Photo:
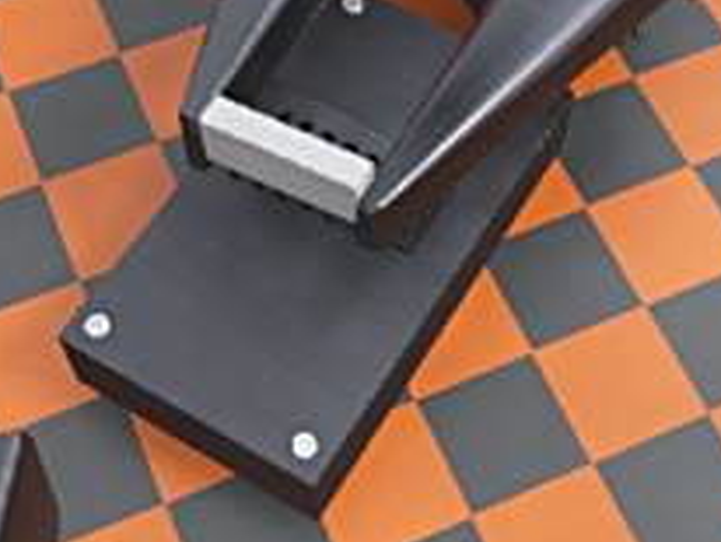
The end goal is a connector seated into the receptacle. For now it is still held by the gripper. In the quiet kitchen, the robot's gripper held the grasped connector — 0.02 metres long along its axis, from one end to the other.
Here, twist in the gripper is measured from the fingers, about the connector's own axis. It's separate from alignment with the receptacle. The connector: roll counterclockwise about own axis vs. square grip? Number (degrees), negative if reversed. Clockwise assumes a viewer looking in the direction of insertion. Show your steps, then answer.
Across its leading end, its midline runs from (232, 175) to (357, 230)
Square in the fingers, that would run from (232, 175) to (357, 230)
So it's rolled about 0°
Answer: 0

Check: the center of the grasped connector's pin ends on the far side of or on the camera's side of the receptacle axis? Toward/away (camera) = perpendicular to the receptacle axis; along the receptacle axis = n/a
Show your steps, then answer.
Leading end at (294, 202), receptacle at (338, 143)
Gap along the axis ≈ 1.6 mm
Pushed straight in, it lands at (294, 206)
Its miss has a component of 59.6 px towards the camera
Scale that way ≈ 4.42 px/mm
Offset = 59.6 / 4.42 = 13.5 mm
Answer: camera's side

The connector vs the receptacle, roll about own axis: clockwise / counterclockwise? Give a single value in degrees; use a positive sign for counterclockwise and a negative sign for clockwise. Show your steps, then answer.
Across its leading end, its midline runs from (232, 175) to (357, 230)
Matched to the receptacle, that would run from (235, 171) to (354, 233)
So it's rolled about 4° counterclockwise
Answer: 4
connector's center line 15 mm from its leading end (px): (287, 158)
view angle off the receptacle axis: 34°
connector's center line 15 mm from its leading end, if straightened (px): (289, 158)
